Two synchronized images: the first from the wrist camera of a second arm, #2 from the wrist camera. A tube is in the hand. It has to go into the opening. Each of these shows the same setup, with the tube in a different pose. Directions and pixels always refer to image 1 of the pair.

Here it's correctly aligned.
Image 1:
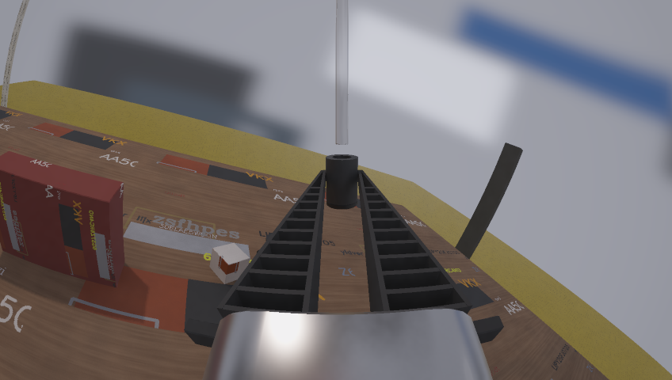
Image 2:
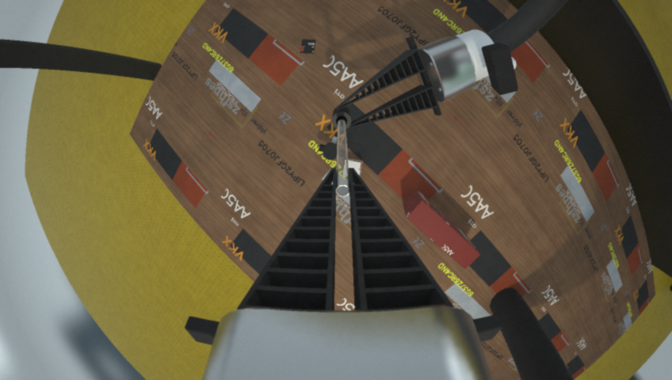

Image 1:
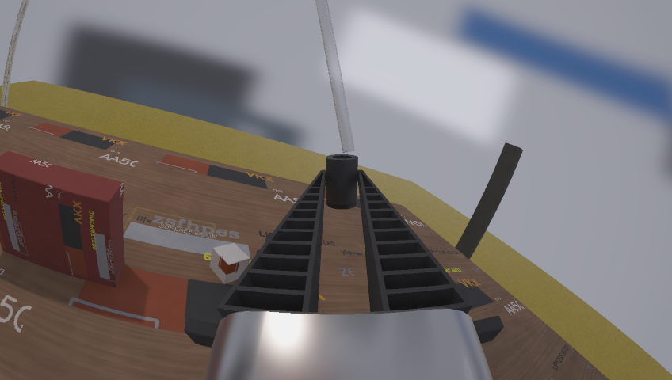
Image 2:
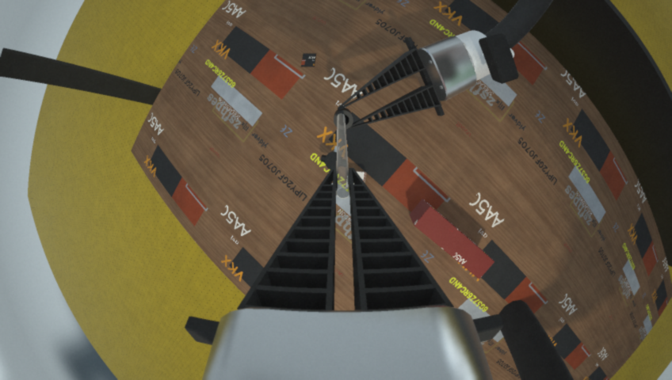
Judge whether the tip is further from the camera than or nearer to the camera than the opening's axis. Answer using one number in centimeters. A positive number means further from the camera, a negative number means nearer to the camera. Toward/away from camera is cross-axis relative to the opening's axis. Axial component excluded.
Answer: +0.07
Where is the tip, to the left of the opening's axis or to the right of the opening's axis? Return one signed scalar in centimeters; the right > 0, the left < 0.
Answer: +0.48
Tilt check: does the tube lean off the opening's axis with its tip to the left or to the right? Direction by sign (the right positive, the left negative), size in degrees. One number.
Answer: +10
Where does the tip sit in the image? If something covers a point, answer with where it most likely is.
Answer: (348, 151)

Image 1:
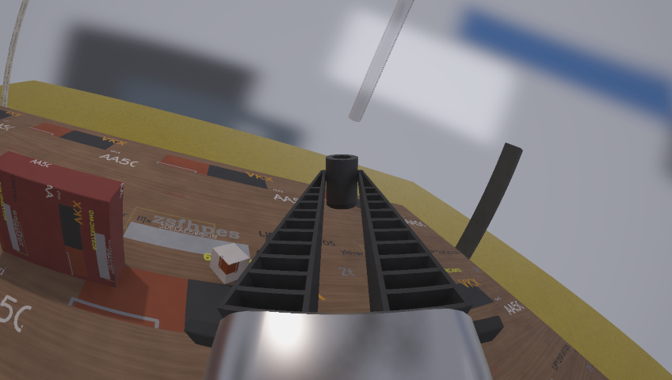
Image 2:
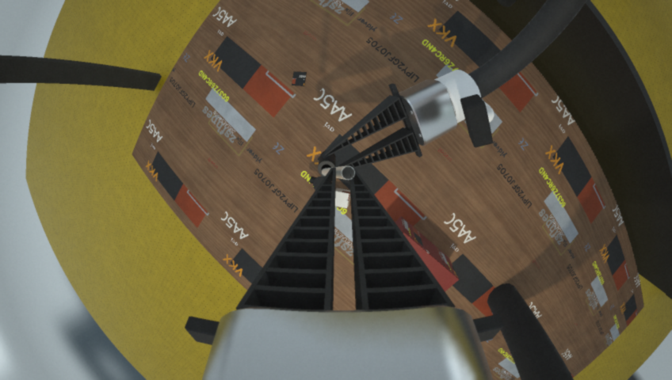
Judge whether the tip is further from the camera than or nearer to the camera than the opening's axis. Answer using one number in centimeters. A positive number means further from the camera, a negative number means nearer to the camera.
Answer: -0.38
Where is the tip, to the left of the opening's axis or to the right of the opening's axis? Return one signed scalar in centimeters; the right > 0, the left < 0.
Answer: +0.83
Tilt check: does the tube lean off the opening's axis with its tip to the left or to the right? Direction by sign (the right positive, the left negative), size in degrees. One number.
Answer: -21
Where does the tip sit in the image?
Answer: (354, 118)

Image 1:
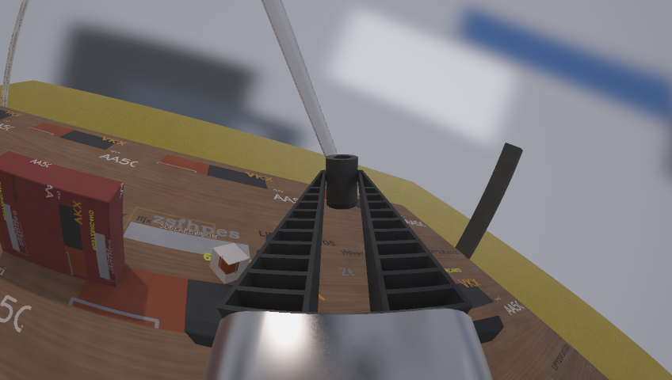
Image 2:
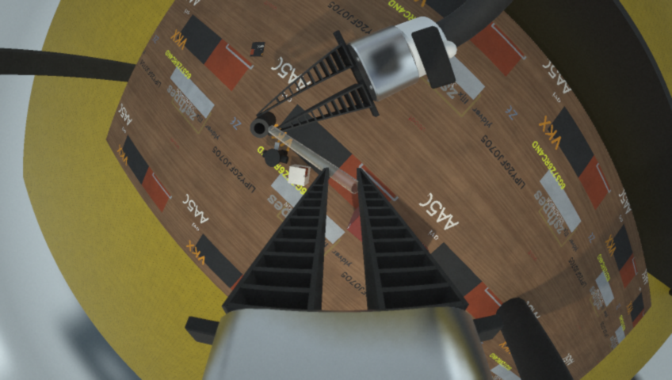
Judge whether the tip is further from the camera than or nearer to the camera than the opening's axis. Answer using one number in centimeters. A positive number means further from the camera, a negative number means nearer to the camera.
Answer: -1.35
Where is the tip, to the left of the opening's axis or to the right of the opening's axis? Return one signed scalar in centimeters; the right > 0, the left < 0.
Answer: -0.71
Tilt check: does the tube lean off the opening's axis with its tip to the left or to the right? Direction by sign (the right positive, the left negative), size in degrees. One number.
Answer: +15
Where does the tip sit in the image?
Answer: (331, 154)

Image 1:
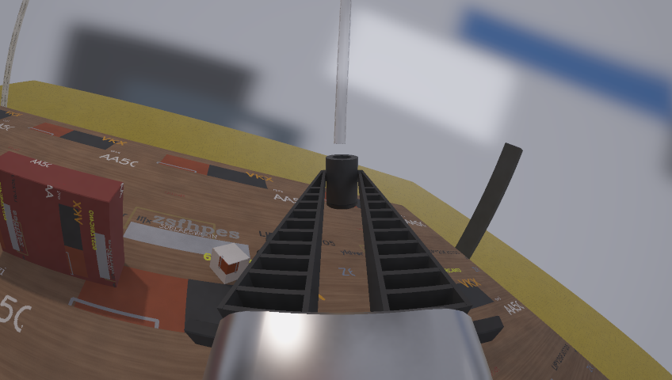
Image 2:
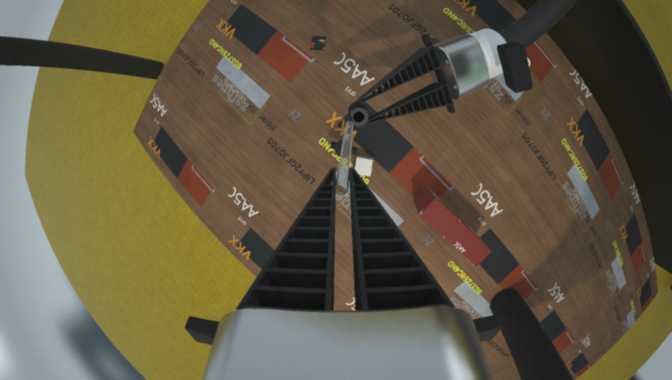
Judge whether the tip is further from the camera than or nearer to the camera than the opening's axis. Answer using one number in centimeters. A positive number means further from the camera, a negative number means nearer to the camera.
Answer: +1.26
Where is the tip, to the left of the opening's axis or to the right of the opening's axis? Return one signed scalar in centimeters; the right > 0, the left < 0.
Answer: -0.16
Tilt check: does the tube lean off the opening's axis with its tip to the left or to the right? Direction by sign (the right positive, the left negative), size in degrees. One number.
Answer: -2
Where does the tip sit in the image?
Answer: (339, 143)
